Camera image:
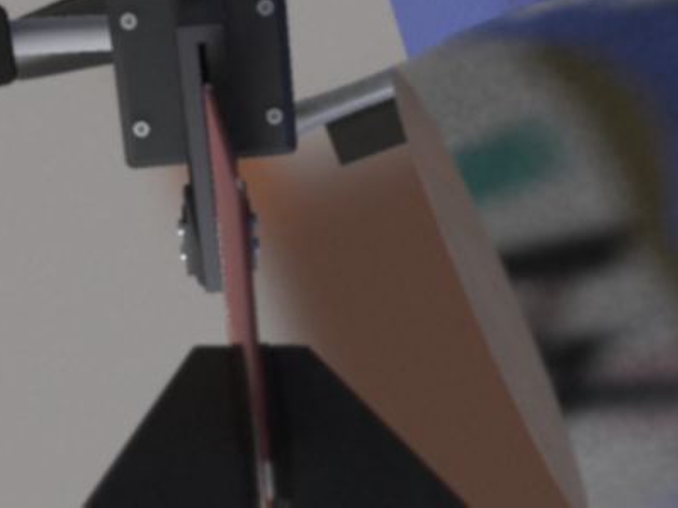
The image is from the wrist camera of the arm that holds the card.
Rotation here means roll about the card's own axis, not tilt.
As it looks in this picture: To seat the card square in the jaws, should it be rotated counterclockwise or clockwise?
Clockwise
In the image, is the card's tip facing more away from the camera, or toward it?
Away
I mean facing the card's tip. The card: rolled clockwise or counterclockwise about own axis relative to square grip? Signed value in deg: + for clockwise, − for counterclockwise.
5.2
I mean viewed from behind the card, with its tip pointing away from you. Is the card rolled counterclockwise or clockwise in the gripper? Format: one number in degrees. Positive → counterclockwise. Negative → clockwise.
5.2
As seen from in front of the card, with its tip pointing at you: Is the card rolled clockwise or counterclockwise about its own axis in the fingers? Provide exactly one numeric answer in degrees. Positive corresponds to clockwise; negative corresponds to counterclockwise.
5.2
